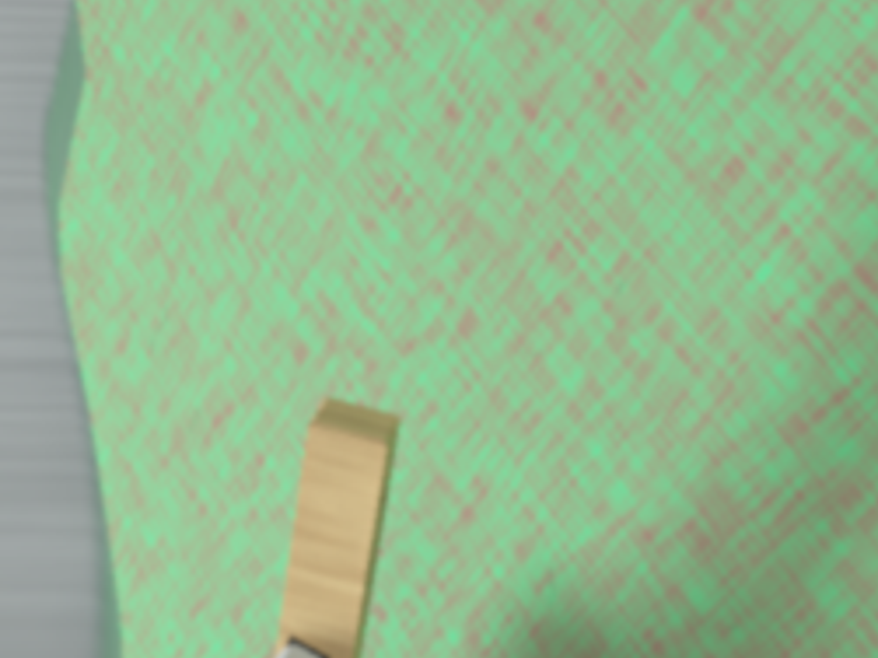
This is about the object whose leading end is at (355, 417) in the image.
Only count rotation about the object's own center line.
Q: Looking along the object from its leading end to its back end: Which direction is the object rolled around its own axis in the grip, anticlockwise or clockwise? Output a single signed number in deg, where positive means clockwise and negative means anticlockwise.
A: -7.7
